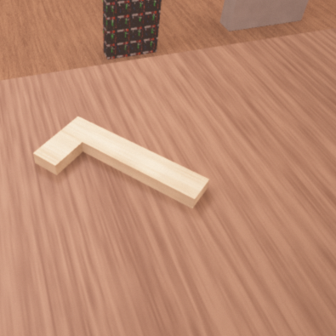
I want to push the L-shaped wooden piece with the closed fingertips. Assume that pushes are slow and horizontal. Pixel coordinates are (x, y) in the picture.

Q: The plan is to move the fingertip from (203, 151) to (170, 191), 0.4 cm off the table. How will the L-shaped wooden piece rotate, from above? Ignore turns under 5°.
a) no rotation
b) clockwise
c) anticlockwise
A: b
